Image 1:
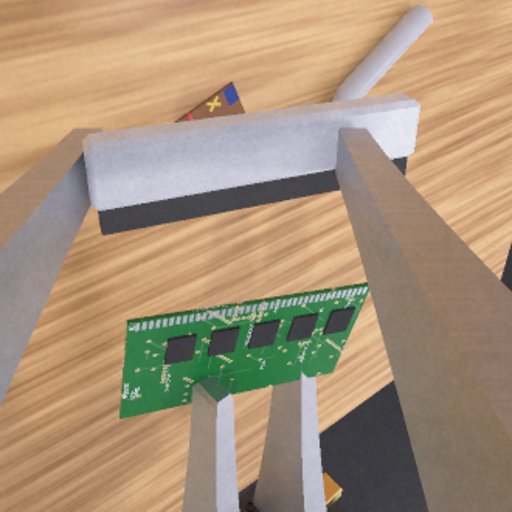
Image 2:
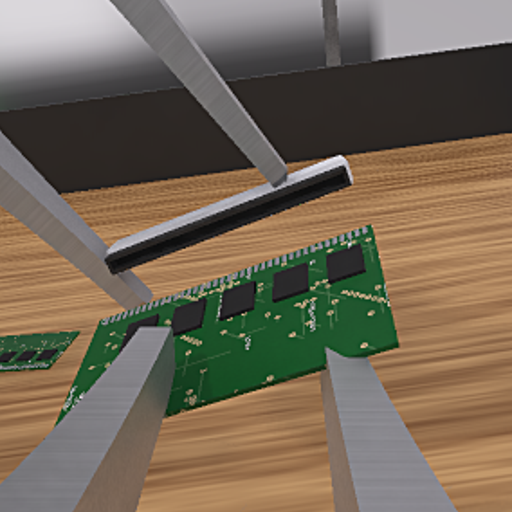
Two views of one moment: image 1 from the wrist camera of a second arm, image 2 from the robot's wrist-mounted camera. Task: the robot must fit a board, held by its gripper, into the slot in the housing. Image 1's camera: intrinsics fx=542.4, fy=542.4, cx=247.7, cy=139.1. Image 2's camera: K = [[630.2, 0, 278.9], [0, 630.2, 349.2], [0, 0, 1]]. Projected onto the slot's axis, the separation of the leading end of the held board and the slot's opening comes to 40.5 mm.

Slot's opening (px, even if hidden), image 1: (264, 199)
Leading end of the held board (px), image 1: (259, 300)
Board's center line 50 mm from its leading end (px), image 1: (233, 391)
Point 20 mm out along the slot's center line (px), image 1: (263, 261)
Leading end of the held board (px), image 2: (229, 276)
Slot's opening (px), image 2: (224, 223)
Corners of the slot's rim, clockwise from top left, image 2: (110, 261), (341, 173), (344, 183), (114, 270)
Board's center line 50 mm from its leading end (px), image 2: (210, 399)
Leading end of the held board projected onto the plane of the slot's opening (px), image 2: (239, 243)
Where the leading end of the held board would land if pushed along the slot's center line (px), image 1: (260, 185)
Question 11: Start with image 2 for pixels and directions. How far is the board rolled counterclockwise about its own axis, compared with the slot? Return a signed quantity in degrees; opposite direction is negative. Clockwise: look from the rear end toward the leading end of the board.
1.5
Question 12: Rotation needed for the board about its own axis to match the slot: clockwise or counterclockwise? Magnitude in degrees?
Clockwise, 1.5 degrees
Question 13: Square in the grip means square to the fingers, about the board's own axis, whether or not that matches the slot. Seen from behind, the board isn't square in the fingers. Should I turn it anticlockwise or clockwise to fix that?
clockwise
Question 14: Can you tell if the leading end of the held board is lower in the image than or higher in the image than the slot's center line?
Lower
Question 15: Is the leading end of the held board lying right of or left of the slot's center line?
Right
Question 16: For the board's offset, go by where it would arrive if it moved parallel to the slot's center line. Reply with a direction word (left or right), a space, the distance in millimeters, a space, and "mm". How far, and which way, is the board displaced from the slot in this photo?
right 4.7 mm
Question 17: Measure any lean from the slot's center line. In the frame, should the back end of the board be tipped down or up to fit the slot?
up
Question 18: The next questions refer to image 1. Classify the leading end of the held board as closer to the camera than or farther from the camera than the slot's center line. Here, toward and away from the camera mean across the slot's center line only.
Farther
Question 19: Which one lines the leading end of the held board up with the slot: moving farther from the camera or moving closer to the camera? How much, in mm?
Closer, 8.0 mm
